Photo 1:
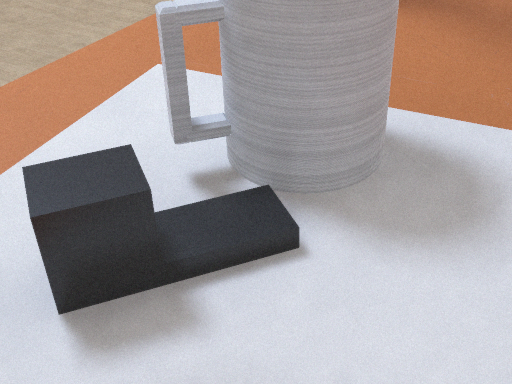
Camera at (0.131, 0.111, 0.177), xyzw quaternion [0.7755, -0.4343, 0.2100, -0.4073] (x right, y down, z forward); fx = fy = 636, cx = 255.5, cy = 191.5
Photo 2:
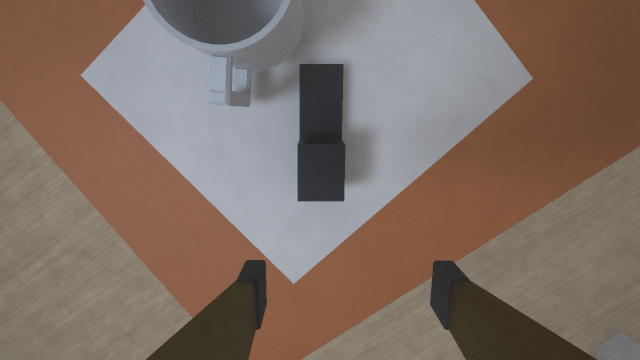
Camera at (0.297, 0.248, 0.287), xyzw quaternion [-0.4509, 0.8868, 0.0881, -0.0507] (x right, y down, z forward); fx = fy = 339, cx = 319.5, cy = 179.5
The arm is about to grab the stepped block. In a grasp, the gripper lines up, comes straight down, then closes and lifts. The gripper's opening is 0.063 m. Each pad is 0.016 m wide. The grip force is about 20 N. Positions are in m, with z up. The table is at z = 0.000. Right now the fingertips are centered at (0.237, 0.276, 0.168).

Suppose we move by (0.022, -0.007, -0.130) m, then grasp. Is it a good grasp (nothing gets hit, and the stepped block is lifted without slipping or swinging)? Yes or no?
Yes

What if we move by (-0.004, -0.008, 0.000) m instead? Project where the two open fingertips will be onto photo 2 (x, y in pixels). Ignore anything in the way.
(289, 277) and (454, 278)

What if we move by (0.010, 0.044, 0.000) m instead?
(160, 325) and (322, 325)

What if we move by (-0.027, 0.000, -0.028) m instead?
(309, 294) and (441, 295)

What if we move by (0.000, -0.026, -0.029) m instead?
(321, 219) and (459, 220)

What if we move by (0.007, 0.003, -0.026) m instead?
(259, 245) and (398, 246)

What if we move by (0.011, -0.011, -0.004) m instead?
(274, 240) and (437, 241)

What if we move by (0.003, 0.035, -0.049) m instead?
(224, 267) and (342, 268)
